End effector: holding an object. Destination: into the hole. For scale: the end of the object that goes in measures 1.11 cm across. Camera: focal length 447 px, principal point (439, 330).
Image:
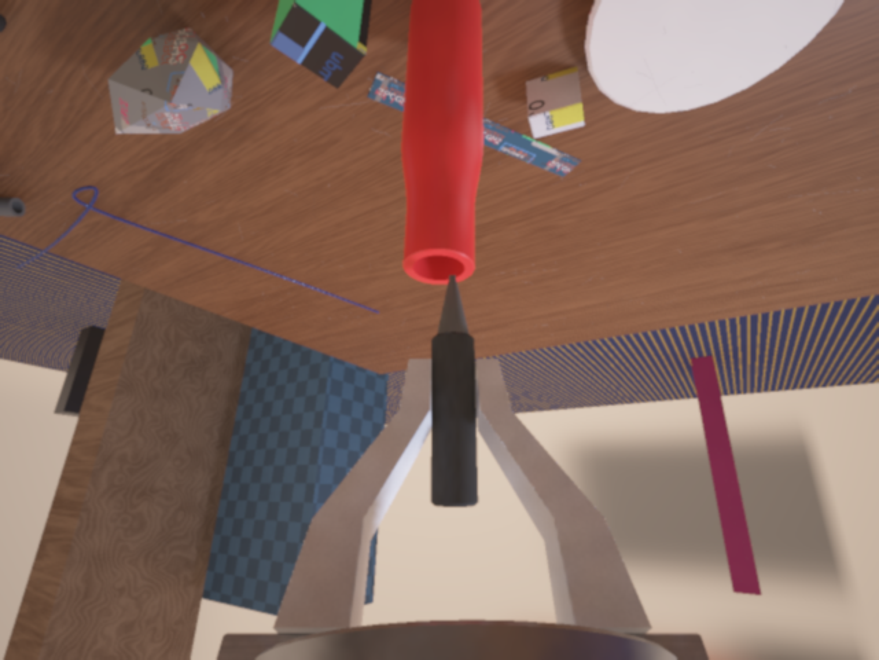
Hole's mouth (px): (438, 268)
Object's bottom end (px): (452, 276)
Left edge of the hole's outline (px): (412, 268)
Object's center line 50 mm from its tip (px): (453, 423)
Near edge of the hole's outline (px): (438, 255)
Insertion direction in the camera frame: [0.02, -0.93, 0.36]
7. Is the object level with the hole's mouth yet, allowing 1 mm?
No
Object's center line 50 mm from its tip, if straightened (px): (450, 421)
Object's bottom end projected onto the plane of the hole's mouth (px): (452, 267)
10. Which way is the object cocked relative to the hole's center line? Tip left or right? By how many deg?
Left, 1 deg
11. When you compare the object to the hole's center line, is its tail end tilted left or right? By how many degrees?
Right, 1 deg
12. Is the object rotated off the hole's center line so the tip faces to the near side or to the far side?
Near side
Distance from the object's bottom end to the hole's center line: 4.9 mm
